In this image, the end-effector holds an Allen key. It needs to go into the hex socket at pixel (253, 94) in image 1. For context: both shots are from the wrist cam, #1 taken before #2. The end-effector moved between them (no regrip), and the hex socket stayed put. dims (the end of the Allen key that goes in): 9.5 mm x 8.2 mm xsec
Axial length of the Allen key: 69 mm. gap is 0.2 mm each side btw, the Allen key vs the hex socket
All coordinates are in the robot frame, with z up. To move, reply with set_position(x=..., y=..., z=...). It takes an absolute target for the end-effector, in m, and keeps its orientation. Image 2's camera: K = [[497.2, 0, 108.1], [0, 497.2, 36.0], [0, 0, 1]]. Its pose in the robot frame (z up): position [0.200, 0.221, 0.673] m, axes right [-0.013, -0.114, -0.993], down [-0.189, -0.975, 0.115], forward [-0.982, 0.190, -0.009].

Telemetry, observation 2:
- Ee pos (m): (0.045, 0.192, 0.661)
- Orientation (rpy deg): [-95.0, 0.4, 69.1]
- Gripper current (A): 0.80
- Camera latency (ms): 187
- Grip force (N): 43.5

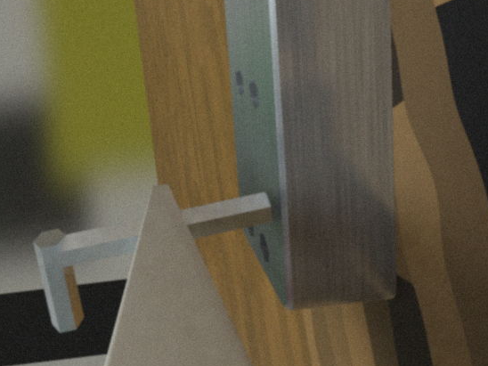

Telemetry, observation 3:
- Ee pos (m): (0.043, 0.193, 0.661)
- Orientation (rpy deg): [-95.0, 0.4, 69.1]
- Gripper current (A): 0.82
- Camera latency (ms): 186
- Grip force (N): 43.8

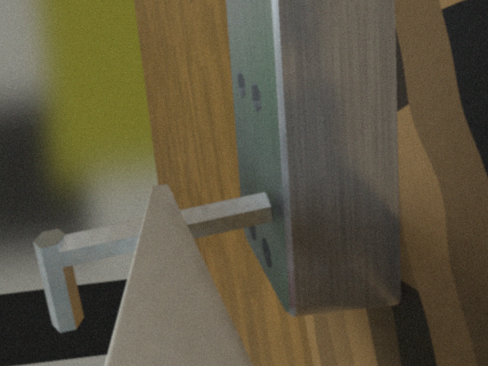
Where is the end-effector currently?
(0.043, 0.193, 0.661)
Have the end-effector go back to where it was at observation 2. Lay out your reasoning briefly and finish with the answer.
Now at (0.043, 0.193, 0.661)
Move by (0.002, -0.001, 0.000)
x: 0.043 + 0.002 = 0.045
y: 0.193 - 0.001 = 0.192
z: 0.661 + 0.000 = 0.661
So: set_position(x=0.045, y=0.192, z=0.661)
